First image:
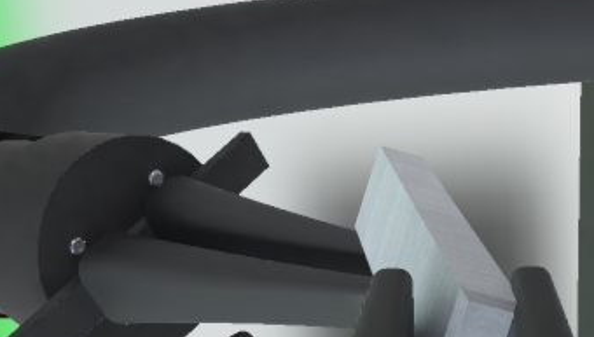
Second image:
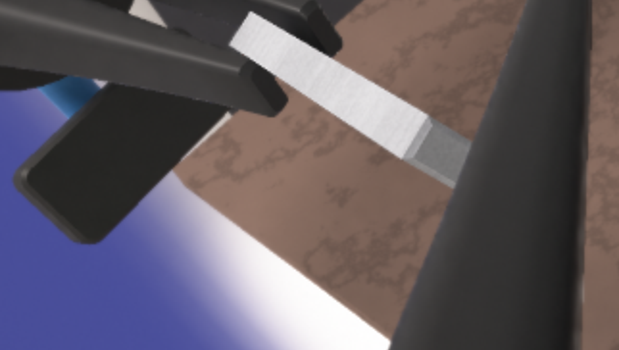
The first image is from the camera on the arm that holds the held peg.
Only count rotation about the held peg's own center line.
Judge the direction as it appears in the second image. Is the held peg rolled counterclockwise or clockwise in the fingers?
Counterclockwise
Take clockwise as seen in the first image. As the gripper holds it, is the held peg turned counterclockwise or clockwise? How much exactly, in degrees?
Clockwise, 19°
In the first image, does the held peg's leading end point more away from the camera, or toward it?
Away
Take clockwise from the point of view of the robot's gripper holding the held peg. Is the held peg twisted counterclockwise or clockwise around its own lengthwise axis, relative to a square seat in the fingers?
Clockwise
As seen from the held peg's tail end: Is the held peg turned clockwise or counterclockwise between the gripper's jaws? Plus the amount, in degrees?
Clockwise, 19°
